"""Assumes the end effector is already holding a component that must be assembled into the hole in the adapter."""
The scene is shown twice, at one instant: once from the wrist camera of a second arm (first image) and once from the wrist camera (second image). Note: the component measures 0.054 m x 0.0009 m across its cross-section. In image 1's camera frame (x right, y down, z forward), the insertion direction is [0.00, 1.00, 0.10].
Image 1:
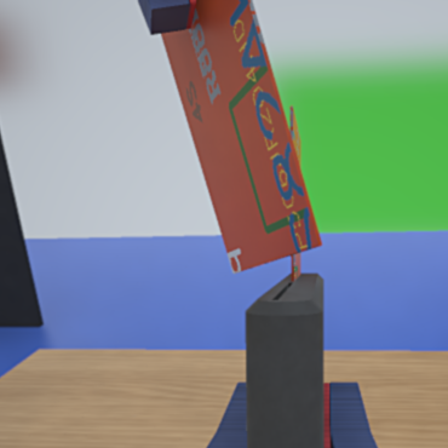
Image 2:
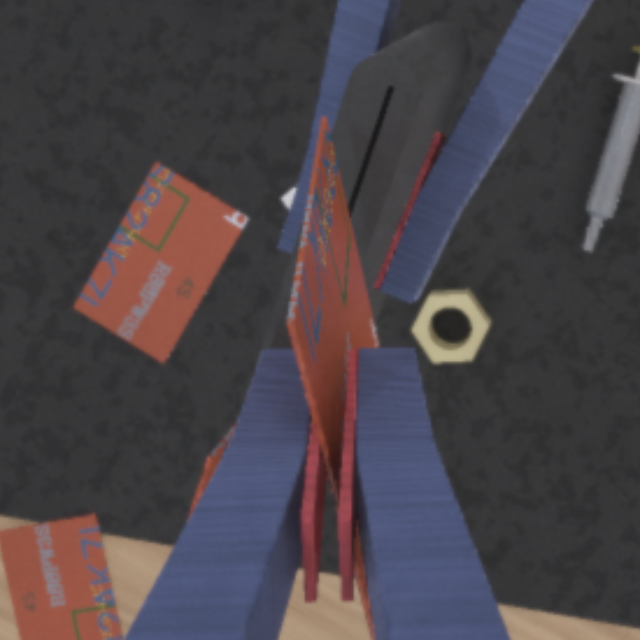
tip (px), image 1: x=270, y=262
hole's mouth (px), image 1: x=284, y=289
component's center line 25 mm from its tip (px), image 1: x=241, y=163
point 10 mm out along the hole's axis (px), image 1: x=284, y=248
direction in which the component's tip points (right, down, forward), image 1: [0.28, 0.96, 0.08]
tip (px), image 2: x=352, y=238
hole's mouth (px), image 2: x=351, y=203
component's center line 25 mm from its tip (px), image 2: x=348, y=292
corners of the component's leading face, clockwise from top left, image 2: x=323, y=123, x=327, y=122, x=379, y=343, x=375, y=344
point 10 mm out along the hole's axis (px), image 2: x=337, y=217
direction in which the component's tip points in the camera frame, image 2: [-0.05, -0.38, 0.92]
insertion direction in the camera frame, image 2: [0.21, -0.28, 0.94]
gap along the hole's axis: 6.6 mm
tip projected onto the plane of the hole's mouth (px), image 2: x=361, y=228
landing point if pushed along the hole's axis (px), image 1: x=270, y=288
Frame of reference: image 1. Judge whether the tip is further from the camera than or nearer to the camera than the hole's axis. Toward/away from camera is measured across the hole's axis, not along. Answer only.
further
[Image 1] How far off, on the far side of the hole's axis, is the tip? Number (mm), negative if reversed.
4.8
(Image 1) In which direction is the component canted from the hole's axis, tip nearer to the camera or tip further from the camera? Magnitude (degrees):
2° nearer
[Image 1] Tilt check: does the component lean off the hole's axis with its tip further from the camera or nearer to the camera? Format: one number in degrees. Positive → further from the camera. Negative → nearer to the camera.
-2
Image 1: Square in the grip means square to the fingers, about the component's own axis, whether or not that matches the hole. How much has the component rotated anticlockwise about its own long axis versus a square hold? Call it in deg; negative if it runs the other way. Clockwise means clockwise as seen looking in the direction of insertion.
11
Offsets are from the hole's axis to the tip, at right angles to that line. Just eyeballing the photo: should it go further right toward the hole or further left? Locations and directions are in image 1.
It should go further right.
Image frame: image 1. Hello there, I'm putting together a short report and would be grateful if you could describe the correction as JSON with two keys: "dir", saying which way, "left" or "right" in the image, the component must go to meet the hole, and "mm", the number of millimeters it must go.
{"dir": "right", "mm": 3.3}
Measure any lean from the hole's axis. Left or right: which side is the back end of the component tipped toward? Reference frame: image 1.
Left
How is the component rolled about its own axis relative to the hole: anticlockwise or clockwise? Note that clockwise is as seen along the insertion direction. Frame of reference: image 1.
anticlockwise
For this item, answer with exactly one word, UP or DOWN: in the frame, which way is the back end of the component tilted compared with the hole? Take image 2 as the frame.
DOWN
